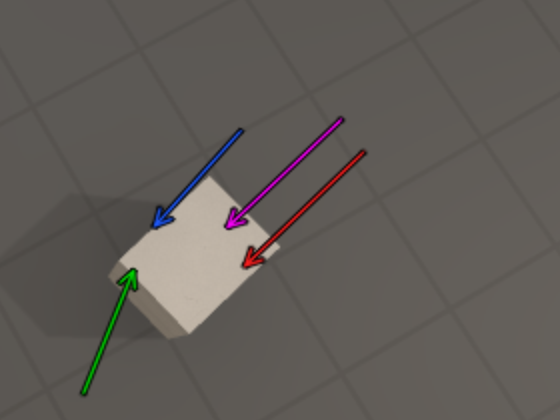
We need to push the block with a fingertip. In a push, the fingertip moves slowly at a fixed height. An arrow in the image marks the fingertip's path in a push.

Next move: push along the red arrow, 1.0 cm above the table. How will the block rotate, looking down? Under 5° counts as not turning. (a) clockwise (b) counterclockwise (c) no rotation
a
